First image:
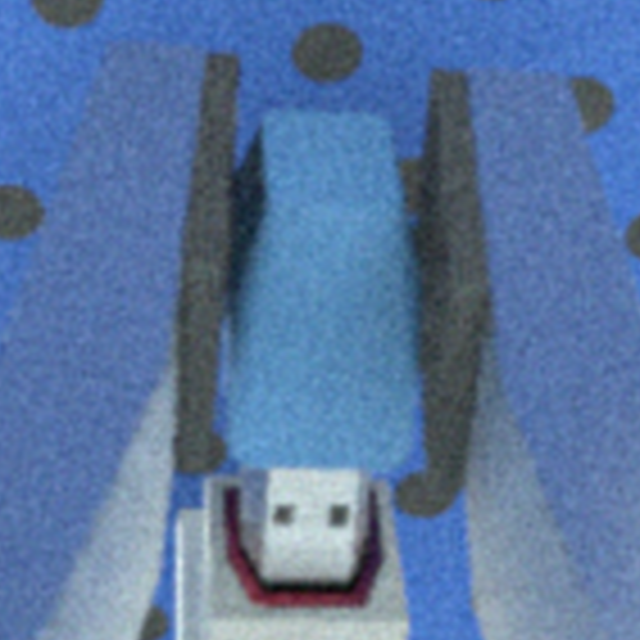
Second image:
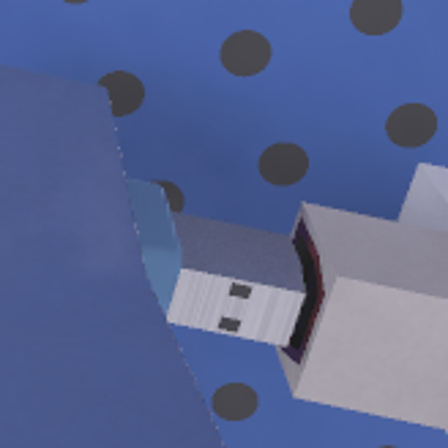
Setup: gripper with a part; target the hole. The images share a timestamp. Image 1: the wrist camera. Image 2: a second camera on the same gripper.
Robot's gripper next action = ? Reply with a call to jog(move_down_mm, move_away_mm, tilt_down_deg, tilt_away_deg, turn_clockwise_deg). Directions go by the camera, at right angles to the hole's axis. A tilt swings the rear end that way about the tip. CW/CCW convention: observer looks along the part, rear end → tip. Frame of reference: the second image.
jog(-0.1, -0.1, 0, 0, 0)
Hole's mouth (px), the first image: (303, 545)
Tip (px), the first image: (302, 537)
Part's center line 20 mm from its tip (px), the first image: (319, 296)
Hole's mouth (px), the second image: (297, 296)
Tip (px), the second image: (288, 295)
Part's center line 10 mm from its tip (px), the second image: (180, 273)
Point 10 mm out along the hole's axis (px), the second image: (189, 273)
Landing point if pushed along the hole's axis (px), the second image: (297, 297)
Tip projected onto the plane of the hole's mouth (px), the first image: (301, 545)
